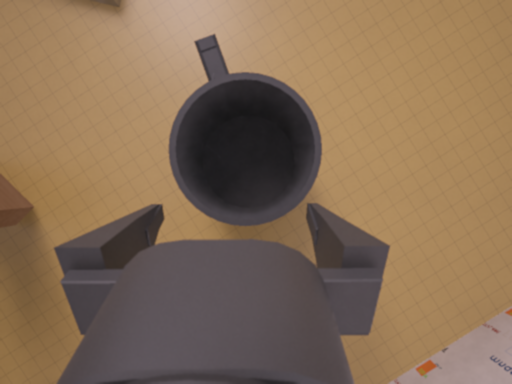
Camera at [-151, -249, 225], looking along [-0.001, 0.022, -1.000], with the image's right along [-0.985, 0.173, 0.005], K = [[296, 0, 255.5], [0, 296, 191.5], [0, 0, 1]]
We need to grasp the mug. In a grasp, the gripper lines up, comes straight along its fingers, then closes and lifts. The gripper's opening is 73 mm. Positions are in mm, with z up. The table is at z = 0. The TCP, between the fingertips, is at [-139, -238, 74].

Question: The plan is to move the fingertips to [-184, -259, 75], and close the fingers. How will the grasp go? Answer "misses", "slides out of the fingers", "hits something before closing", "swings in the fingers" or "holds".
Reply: holds

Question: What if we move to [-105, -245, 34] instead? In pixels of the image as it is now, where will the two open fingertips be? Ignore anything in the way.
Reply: [127, 203] and [241, 203]

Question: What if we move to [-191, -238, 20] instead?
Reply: [260, 191] and [365, 191]
